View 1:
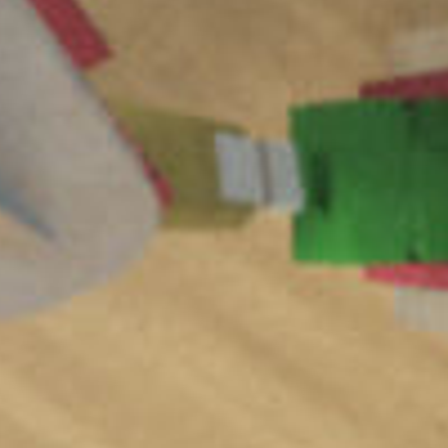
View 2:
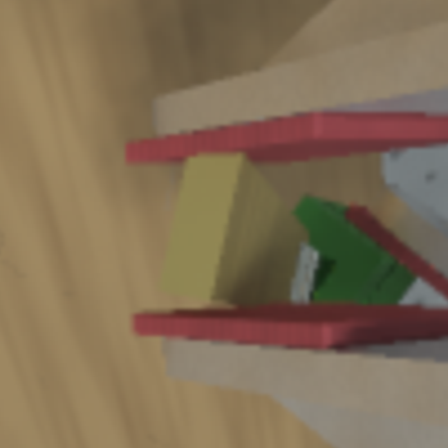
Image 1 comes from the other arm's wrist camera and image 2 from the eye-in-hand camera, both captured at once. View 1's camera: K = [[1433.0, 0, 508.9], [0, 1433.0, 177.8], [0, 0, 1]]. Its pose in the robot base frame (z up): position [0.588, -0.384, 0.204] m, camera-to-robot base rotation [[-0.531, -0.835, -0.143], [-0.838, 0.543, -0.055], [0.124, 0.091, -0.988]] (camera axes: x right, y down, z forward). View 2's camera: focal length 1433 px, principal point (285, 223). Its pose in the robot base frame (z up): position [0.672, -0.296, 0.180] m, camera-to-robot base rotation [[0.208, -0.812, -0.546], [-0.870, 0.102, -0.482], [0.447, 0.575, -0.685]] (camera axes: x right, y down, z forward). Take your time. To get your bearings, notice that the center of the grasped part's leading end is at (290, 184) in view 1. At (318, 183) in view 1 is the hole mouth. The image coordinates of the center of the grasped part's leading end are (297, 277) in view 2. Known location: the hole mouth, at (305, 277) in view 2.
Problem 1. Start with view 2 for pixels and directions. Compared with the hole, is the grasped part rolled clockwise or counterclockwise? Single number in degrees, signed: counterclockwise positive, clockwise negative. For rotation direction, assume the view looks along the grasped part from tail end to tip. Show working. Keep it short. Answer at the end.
Across its tip, its midline runs from (291, 305) to (303, 249)
Matched to the hole, that would run from (279, 299) to (315, 254)
So it's rolled about 28° counterclockwise
=> +28
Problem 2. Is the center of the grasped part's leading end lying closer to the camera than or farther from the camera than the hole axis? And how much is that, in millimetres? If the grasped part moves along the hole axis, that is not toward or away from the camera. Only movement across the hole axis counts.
0.0 mm
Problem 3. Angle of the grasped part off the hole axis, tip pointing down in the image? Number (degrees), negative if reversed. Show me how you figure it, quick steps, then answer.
Tip at (297, 277)
30 mm back along its center line: (222, 234)
If it were straight, that would be at (196, 268)
The difference has a component of 36.8 px up in the image
At about 10.77 px/mm, that's 36.8 / 10.77 = 3.4 mm
Its tail end leans asin(3.4 / 30) = 7° that way, so its tip points down in the image
=> +7
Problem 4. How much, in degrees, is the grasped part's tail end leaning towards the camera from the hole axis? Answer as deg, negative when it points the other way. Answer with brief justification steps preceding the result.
Tip at (297, 277)
30 mm back along its center line: (222, 234)
If it were straight, that would be at (196, 268)
The difference has a component of 21.7 px closer to the camera
At about 10.0 px/mm, that's 21.7 / 10.0 = 2.2 mm
Its tail end leans asin(2.2 / 30) = 4° that way, so its tip points farther from the camera
=> +4
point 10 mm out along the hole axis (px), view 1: (217, 186)
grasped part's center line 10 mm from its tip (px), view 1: (186, 172)
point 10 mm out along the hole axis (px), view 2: (276, 274)
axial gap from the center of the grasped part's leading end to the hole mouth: 2.9 mm
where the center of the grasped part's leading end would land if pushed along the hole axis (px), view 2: (305, 277)
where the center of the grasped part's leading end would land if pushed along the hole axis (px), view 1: (319, 184)
